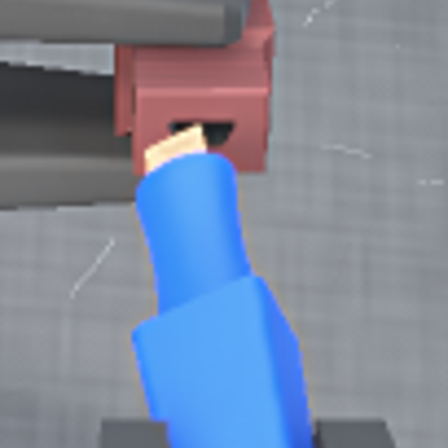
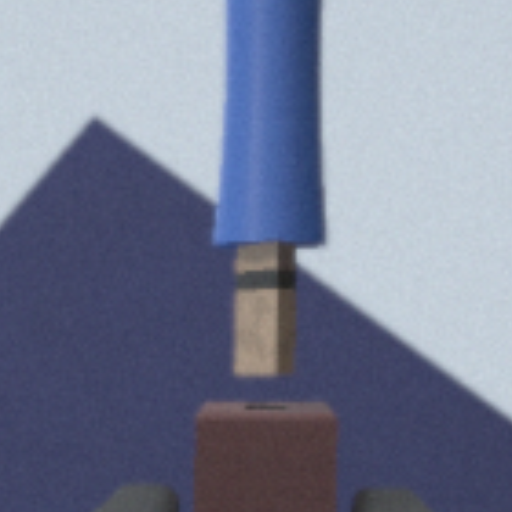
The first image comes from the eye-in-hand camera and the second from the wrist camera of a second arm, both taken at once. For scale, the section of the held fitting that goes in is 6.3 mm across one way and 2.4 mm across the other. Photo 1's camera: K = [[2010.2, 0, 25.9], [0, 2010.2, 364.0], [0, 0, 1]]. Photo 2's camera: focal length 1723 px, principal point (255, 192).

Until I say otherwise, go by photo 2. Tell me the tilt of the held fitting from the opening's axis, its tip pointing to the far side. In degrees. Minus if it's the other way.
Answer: -2
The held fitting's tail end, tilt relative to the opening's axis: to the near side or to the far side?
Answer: Far side
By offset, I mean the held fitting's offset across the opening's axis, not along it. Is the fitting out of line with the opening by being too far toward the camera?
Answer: Yes
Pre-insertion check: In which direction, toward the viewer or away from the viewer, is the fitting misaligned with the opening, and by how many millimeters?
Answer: Toward the viewer, 2.7 mm
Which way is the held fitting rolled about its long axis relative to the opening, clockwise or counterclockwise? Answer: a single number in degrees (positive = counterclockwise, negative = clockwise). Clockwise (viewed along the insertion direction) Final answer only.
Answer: 27
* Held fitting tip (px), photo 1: (176, 145)
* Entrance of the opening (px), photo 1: (201, 133)
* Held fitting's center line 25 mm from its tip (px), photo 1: (201, 273)
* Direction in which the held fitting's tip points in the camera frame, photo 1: [-0.03, -0.56, 0.83]
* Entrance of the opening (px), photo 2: (266, 407)
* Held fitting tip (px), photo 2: (268, 375)
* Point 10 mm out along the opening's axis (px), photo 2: (267, 269)
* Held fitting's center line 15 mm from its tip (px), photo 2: (271, 165)
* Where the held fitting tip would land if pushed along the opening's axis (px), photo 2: (267, 409)
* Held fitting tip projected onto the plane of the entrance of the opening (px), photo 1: (175, 135)
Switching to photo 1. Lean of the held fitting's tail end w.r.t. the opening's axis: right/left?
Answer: Right
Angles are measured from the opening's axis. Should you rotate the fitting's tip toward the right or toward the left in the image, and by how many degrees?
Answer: Toward the right, 2°
